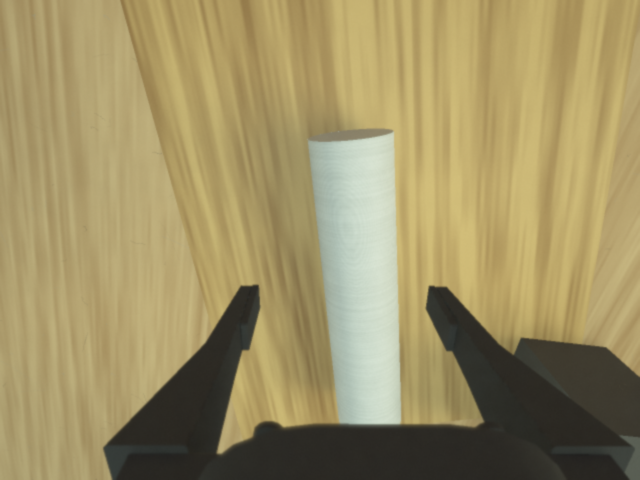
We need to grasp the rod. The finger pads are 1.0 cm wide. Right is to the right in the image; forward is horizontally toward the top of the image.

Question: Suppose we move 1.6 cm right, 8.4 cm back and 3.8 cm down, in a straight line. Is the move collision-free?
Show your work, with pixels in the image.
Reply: Path of the gripper's tip: (343, 296) to (364, 395)
Height above the table: 6.7 cm to 2.9 cm
Nothing is in the way.
Answer: Yes

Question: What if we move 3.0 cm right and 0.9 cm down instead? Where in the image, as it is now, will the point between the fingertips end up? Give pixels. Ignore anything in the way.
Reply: (420, 283)

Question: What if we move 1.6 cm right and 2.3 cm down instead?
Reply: (378, 267)
